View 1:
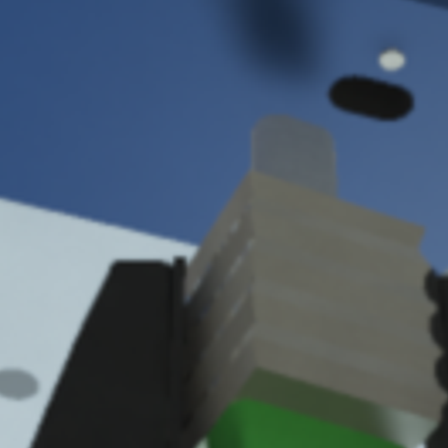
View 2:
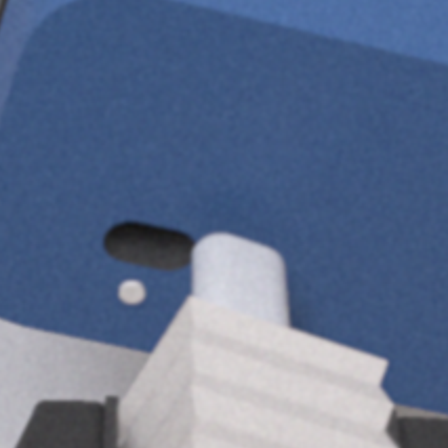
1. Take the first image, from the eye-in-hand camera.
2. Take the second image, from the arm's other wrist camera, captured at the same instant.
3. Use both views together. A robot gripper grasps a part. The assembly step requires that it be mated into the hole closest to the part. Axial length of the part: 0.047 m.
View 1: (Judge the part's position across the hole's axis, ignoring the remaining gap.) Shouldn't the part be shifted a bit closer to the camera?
Yes

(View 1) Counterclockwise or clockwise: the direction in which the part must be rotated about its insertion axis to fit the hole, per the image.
counterclockwise

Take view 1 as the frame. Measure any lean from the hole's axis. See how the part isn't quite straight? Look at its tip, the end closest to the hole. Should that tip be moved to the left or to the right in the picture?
Right

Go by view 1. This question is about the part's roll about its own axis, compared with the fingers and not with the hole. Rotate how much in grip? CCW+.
+21.1°

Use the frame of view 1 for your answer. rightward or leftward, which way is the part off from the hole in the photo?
leftward

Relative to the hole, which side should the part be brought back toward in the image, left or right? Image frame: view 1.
Right

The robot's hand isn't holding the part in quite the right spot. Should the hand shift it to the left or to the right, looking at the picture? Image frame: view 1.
It should shift it to the right.
